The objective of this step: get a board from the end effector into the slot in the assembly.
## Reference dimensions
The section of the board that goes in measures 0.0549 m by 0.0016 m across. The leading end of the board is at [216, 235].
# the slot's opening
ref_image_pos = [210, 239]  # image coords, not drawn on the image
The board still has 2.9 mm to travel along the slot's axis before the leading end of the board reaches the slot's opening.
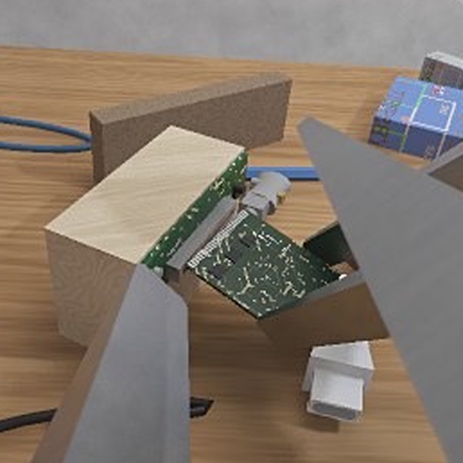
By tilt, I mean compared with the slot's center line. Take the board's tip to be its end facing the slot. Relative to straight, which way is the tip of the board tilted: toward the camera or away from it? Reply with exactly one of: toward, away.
toward
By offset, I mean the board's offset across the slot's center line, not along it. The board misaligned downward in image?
No
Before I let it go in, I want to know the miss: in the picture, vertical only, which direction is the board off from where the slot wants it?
Up
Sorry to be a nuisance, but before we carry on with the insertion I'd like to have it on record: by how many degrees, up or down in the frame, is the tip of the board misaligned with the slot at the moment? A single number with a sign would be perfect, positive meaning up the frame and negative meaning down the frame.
+14.8°
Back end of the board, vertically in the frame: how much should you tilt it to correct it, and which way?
14.8°, up
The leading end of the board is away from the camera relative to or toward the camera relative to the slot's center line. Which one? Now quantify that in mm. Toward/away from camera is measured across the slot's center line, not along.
Unclear from this view: probably between 7.0 mm toward and 5.0 mm away. I'd look again from closer, or from another side.
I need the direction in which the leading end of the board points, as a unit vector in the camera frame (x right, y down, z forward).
[-0.80, -0.56, 0.22]
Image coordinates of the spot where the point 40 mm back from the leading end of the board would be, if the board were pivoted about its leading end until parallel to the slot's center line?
[295, 263]
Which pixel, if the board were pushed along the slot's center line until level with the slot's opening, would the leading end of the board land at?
[210, 233]
